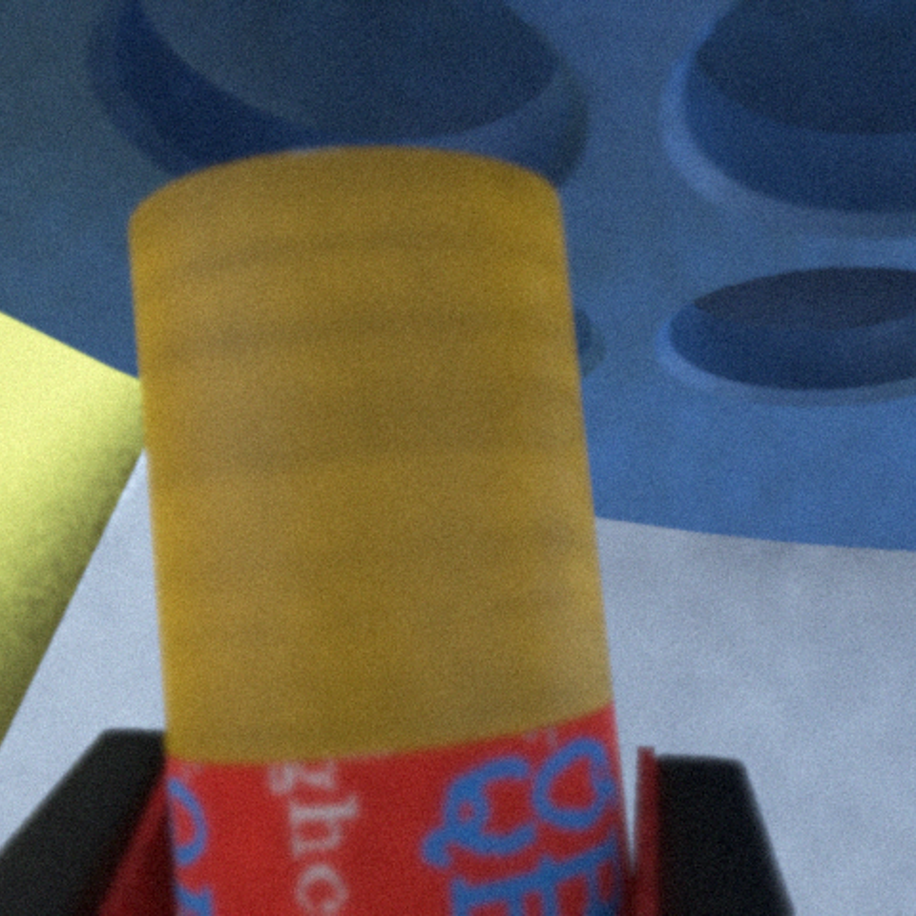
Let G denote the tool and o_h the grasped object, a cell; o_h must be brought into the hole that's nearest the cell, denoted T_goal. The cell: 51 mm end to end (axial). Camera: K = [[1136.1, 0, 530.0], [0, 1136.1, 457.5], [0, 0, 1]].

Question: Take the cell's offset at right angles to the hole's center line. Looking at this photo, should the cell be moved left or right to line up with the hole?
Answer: It should be moved left.
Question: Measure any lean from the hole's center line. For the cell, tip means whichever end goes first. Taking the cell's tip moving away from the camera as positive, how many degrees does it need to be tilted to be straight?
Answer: 10°
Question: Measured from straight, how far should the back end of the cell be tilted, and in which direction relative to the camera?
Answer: 10°, toward the camera
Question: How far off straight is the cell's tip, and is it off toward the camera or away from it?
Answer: 10°, toward the camera
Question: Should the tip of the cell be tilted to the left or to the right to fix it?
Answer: The tip should be tilted to the right.
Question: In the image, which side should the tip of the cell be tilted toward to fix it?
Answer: Right
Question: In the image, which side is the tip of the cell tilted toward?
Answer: Left
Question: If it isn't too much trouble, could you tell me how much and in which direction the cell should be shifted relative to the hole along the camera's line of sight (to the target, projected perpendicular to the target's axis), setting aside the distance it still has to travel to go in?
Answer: 4.0 mm toward the camera
